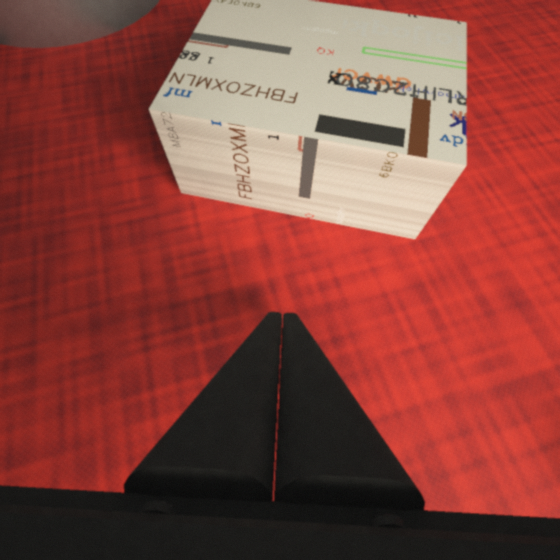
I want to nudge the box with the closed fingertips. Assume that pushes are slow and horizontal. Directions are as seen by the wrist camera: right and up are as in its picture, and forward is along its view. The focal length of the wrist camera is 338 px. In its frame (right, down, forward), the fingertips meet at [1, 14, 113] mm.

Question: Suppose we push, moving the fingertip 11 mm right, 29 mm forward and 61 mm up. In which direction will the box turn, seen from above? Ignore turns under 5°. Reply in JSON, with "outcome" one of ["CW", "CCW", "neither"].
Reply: {"outcome": "neither"}
